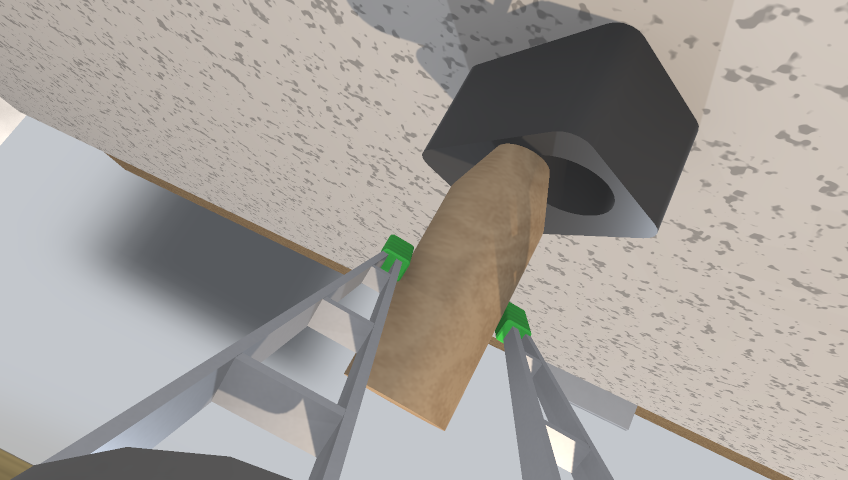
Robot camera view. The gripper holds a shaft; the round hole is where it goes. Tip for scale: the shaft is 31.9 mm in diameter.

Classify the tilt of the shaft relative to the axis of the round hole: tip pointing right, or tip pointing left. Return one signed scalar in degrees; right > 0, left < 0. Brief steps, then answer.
Tip at (521, 162)
50 mm back along its center line: (450, 296)
If it were straight, that would be at (452, 298)
The difference has a component of 3.1 px left
At about 3.41 px/mm, that's 3.1 / 3.41 = 0.9 mm
Its tail end leans asin(0.9 / 50) = 1° that way, so its tip points right
So: 1

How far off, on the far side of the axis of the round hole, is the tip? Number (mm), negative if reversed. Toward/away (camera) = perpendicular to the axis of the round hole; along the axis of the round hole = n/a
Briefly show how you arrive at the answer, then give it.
Tip at (521, 162), round hole at (564, 186)
Gap along the axis ≈ 1.5 mm
Pushed straight in, it lands at (523, 159)
Its miss has a component of 8.3 px to the near side
Scale that way ≈ 1.51 px/mm
Offset = 8.3 / 1.51 = 5.5 mm
So: -5.5

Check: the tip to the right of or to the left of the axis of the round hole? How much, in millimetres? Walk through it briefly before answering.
Tip at (521, 162), round hole at (564, 186)
Gap along the axis ≈ 1.5 mm
Pushed straight in, it lands at (523, 159)
Its miss has a component of 48.8 px left
Scale that way ≈ 3.11 px/mm
Offset = 48.8 / 3.11 = 15.7 mm
So: 15.7 mm left
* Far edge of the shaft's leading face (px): (516, 175)
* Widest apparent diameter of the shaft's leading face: 59 px
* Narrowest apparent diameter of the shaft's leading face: 29 px
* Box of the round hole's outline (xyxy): [517, 155, 614, 215]
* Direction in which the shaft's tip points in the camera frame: [0.47, -0.83, 0.30]
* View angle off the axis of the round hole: 62°
